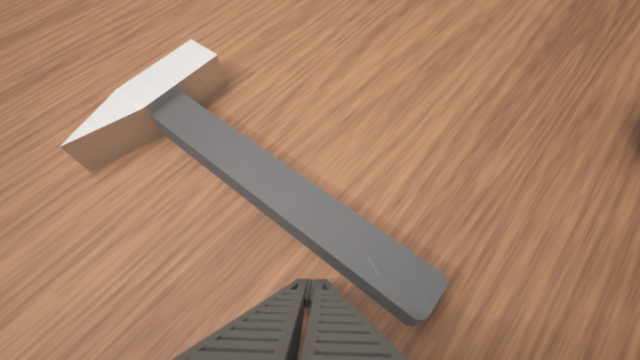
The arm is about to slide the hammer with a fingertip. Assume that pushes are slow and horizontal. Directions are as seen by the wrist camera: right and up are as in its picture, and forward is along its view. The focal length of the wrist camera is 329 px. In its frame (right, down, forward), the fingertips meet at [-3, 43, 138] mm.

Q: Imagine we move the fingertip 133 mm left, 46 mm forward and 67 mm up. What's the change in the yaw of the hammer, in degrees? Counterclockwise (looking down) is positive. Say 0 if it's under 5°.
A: -23

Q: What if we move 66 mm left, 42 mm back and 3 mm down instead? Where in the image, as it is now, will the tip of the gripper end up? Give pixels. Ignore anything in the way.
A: [82, 339]
